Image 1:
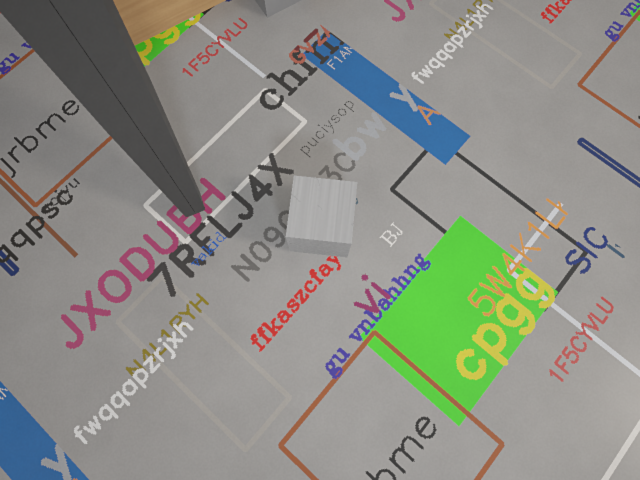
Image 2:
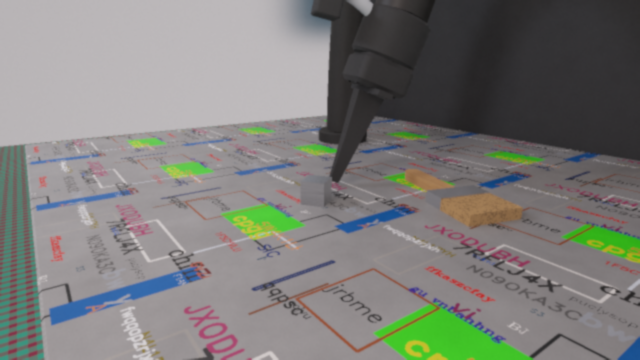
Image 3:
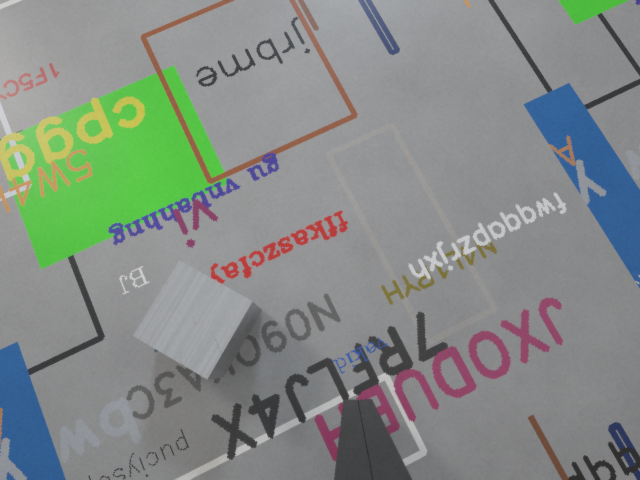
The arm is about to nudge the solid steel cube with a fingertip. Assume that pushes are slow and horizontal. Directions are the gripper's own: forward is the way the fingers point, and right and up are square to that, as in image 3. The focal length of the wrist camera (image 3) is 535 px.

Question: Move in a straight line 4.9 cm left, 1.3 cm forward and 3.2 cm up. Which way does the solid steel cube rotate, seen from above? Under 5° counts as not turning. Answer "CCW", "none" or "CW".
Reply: CCW

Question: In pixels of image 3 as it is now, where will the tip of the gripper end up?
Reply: (205, 307)

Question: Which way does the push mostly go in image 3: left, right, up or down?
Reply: left

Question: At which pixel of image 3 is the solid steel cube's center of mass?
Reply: (202, 321)

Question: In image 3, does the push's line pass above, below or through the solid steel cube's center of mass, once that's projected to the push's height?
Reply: Above it
